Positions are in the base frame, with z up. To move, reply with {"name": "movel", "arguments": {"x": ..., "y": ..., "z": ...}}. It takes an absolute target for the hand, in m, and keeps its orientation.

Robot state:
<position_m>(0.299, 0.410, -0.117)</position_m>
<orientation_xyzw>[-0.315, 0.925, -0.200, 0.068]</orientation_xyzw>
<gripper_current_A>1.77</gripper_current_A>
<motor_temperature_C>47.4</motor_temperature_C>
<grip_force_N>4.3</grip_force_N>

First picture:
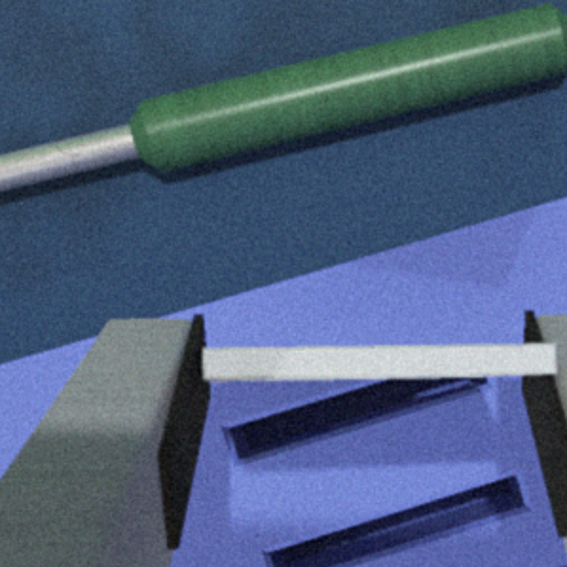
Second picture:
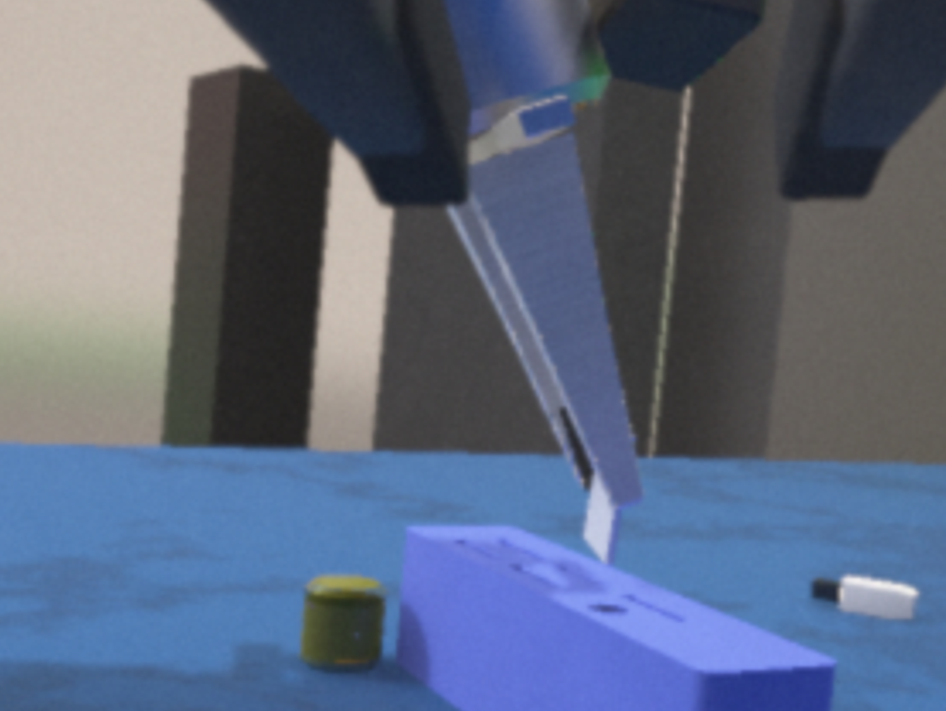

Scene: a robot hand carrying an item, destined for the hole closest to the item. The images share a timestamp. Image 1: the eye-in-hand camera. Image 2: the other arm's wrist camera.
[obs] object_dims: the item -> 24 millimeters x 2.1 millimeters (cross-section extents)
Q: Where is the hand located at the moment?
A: (0.299, 0.410, -0.117)
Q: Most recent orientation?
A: [-0.315, 0.925, -0.200, 0.068]
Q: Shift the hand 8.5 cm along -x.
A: {"name": "movel", "arguments": {"x": 0.214, "y": 0.410, "z": -0.117}}
